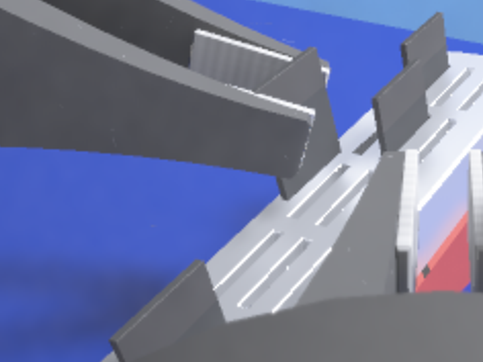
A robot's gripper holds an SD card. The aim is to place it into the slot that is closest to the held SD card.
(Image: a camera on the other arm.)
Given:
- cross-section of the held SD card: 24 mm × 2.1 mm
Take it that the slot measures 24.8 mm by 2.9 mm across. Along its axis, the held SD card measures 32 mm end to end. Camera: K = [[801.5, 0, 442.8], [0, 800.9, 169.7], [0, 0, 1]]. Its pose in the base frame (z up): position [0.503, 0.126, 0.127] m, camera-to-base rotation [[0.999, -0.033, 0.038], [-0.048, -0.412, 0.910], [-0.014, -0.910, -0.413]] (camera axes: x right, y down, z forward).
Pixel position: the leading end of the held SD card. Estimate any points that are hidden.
(313, 175)
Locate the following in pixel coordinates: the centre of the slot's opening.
(320, 190)
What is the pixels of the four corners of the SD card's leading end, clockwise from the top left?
(282, 200), (335, 150), (341, 152), (288, 201)
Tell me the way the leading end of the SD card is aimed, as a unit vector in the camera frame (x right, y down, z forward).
[0.13, 0.82, 0.55]
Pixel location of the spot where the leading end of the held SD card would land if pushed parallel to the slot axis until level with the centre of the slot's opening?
(315, 186)
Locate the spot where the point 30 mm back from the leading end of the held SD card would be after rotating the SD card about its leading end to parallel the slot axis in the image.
(288, 75)
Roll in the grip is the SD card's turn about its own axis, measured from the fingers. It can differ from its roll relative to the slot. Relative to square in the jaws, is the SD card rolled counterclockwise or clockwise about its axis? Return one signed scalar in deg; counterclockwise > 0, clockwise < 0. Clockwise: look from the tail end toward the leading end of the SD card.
-28
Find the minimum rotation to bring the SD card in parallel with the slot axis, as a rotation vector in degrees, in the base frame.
[0, 1, 0]
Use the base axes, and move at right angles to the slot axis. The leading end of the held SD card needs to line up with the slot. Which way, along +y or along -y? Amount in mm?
-y, 2.1 mm
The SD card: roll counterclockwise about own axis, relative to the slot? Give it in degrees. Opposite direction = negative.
-1
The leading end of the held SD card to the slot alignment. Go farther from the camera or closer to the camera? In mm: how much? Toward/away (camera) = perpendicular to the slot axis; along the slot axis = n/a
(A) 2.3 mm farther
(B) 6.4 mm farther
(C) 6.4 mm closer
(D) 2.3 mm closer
D
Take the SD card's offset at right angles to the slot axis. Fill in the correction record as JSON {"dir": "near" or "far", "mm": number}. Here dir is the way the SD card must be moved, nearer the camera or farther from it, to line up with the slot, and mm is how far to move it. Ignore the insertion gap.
{"dir": "near", "mm": 2.3}
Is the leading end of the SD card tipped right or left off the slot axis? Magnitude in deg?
Right, 1°
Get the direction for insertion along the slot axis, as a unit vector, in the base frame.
[0.10, 0.17, -0.98]
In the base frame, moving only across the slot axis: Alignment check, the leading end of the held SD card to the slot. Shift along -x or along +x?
+x
